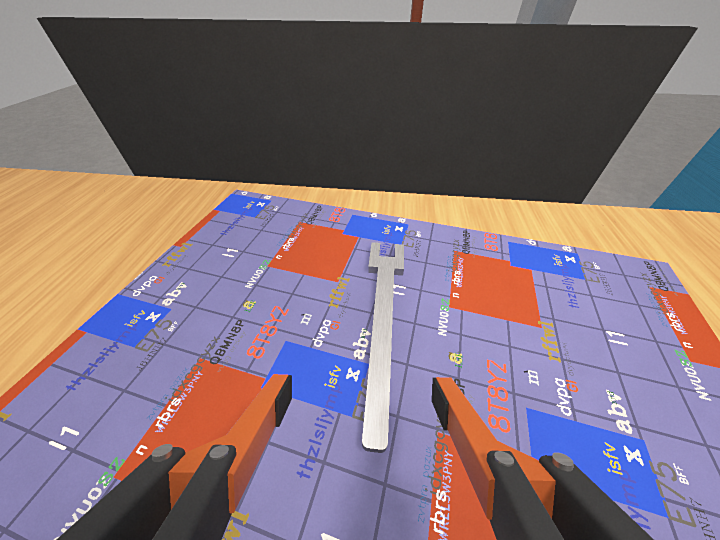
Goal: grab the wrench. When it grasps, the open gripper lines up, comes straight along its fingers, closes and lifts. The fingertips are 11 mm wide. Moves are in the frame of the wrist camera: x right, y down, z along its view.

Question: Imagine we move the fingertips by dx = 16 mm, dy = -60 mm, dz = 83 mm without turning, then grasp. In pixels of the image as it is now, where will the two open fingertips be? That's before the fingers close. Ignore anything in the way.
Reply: [341, 257] and [424, 258]

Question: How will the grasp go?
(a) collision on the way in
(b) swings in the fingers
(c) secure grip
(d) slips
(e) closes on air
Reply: e

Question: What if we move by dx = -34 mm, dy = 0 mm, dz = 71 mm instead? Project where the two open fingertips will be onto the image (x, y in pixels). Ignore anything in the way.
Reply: [267, 343] and [355, 345]

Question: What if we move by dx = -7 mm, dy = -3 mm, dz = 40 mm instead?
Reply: [297, 352] and [402, 354]

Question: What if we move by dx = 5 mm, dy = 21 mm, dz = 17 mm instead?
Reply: [309, 414] and [432, 417]

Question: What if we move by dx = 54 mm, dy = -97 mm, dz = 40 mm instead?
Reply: [401, 190] and [507, 191]

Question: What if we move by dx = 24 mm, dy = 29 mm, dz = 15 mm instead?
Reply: [348, 433] and [473, 435]
